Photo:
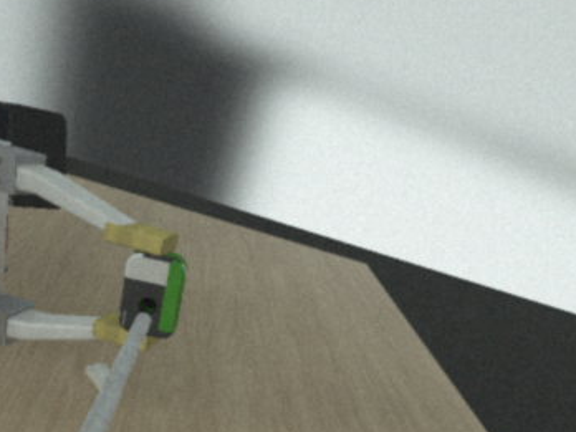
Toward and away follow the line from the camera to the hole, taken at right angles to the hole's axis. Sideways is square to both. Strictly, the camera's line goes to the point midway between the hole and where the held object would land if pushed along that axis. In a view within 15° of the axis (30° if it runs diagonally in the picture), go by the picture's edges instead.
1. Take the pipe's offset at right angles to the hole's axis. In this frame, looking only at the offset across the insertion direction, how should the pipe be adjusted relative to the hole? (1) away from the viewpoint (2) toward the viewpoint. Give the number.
1
